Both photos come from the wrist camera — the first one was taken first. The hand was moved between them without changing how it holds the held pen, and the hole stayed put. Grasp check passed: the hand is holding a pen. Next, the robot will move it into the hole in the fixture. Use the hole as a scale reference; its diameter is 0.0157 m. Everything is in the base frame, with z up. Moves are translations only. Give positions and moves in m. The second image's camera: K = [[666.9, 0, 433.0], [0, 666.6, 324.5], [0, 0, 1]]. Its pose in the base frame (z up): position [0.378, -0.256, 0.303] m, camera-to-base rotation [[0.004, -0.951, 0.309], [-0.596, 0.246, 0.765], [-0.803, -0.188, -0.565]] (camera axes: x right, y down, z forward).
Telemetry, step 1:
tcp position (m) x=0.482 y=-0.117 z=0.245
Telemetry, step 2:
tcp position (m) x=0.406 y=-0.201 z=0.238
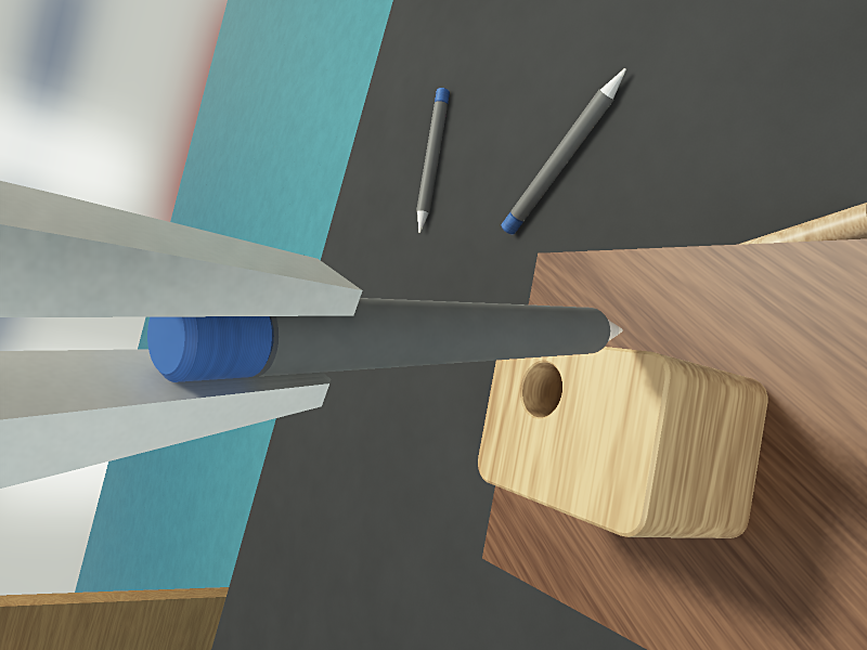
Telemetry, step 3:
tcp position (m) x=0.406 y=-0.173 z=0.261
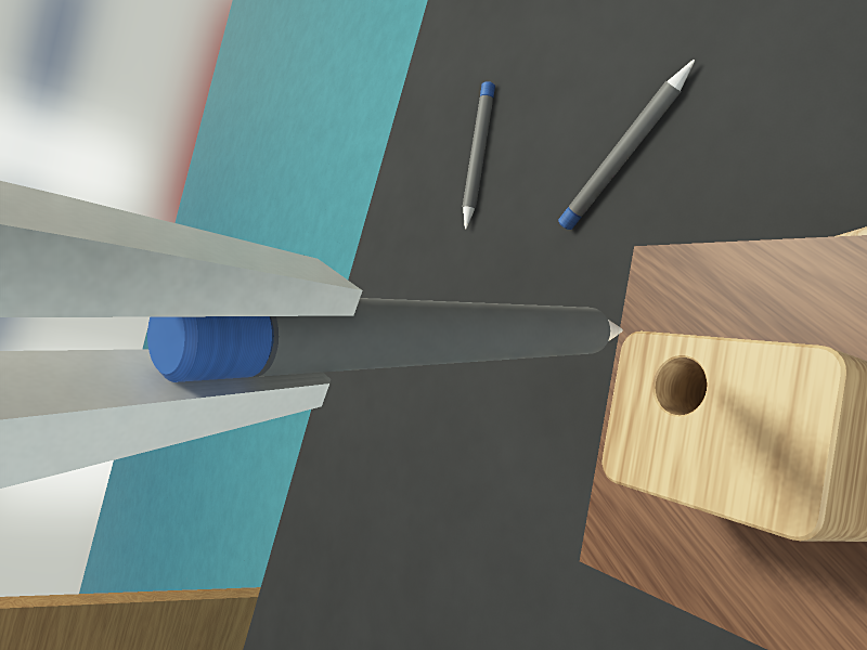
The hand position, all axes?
x=0.406 y=-0.173 z=0.261
